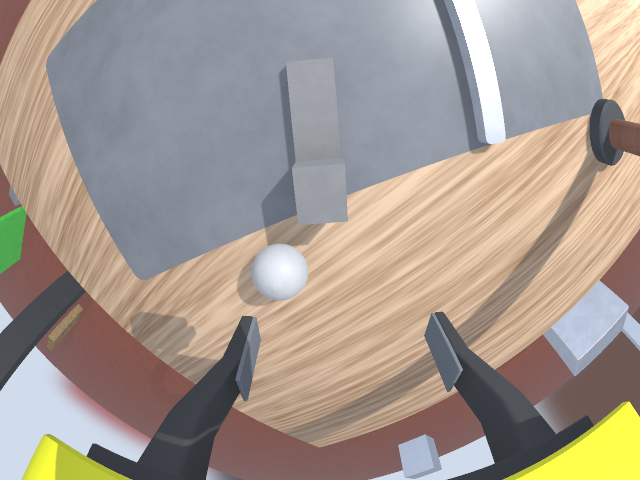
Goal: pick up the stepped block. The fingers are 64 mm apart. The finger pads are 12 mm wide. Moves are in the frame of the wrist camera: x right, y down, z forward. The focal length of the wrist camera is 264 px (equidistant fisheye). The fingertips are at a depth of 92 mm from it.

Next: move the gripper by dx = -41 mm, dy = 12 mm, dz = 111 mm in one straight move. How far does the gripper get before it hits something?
All the way

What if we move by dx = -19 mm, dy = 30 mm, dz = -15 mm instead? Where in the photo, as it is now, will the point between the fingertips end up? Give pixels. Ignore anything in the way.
[291, 417]

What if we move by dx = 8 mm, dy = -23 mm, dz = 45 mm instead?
[352, 259]
